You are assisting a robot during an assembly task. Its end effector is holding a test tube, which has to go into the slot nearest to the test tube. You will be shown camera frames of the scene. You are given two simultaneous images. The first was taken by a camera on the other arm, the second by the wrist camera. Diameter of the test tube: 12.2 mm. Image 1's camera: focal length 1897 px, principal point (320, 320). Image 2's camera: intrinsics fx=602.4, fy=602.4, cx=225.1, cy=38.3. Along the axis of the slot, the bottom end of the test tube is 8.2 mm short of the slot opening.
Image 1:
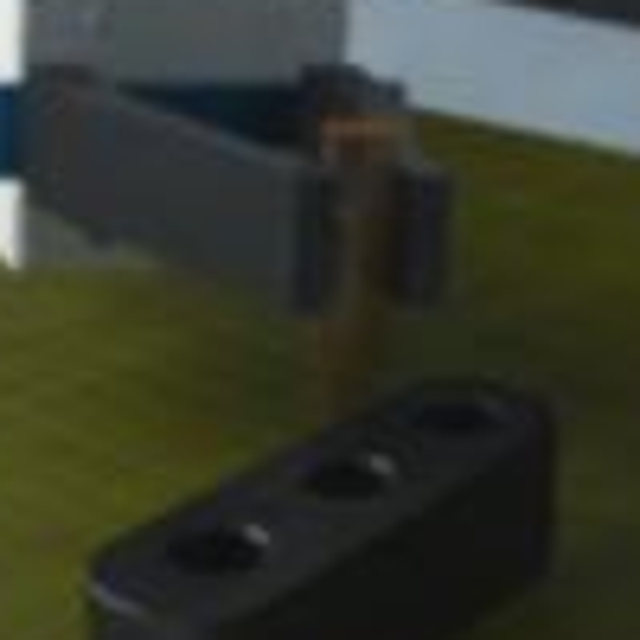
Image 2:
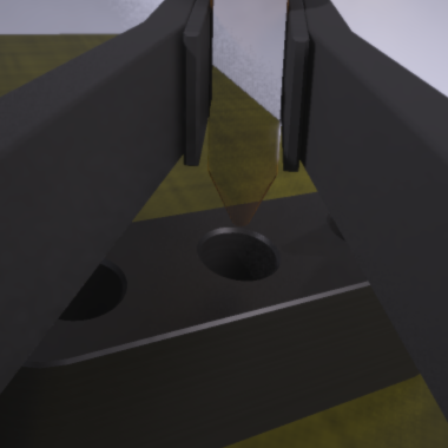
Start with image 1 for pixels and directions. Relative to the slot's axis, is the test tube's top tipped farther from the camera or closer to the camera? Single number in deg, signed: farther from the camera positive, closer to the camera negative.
6
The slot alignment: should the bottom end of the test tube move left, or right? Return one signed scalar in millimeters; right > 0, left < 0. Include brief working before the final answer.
Bottom at (345, 423), slot at (346, 477)
Gap along the axis ≈ 8.2 mm
Pushed straight in, it lands at (345, 470)
Its miss has a component of 1.3 px left
Scale that way ≈ 6.29 px/mm
Offset = 1.3 / 6.29 = 0.2 mm
Final answer: 0.2
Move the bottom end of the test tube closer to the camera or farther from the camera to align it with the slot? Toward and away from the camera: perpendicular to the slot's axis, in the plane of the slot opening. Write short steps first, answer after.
Image 1: bottom at (345, 423), slot at (346, 477)
Image 2: bottom at (240, 221), slot at (238, 252)
Let g be the gap along the axis, d the offset away from image 1's camera, and s the offset to the right in image 1
s ≈ -0.2 mm
In image 1 it looks 8.5 mm out along the axis: 0.89 g + 0.45 d = 8.5
In image 2 it looks 5.3 mm out along the axis: 0.81 g - 0.55 d + 0.18 s = 5.3
Solving: g = 8.3 mm, d = 2.5 mm
Final answer: closer
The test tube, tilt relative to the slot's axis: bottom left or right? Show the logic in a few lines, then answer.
Bottom at (345, 423)
30 mm back along its center line: (356, 238)
If it were straight, that would be at (344, 244)
The difference has a component of 12.3 px right
At about 6.53 px/mm, that's 12.3 / 6.53 = 1.9 mm
Its top leans asin(1.9 / 30) = 4° that way, so its bottom points left
Final answer: left
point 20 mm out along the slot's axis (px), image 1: (346, 361)
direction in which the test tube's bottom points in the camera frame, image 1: [-0.05, 0.96, 0.27]
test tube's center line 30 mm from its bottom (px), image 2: (246, 67)
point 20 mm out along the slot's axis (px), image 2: (253, 156)
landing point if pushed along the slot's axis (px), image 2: (234, 260)
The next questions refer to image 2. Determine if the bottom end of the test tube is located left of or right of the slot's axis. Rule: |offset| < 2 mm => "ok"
ok
